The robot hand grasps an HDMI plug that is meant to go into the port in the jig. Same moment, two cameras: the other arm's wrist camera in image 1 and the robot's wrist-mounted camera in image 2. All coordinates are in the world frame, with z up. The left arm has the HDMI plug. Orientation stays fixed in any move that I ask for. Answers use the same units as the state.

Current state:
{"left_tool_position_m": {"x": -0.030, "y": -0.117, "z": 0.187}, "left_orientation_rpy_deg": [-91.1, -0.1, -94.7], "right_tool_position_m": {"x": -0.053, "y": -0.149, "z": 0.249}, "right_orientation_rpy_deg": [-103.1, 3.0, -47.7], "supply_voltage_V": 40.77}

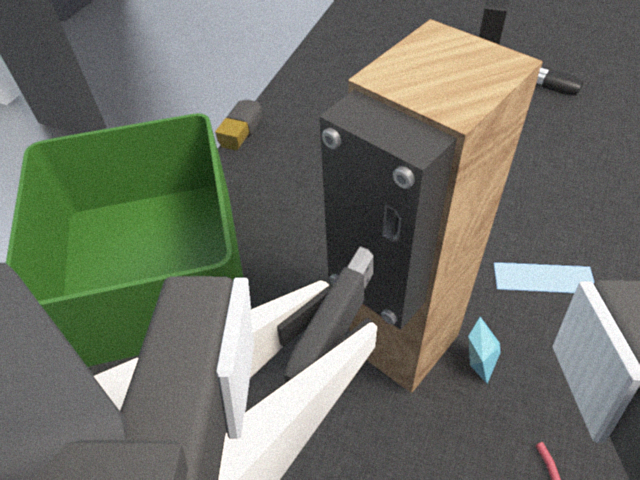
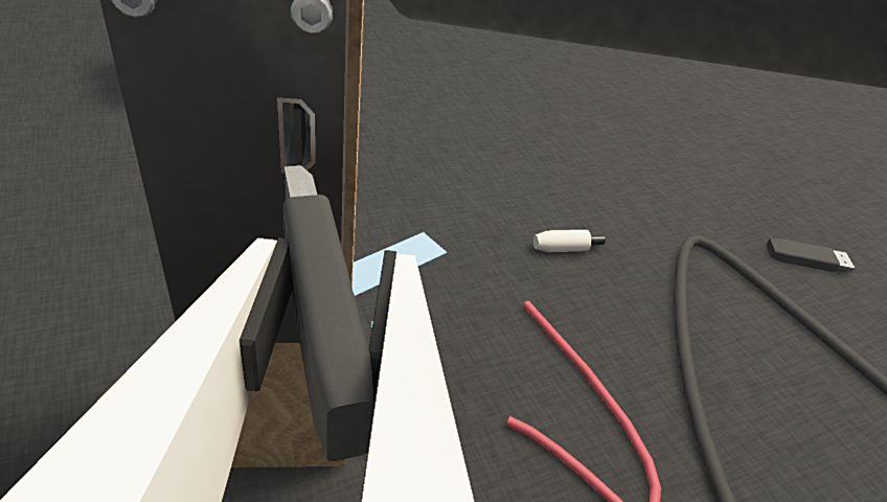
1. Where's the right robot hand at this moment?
{"x": -0.053, "y": -0.149, "z": 0.249}
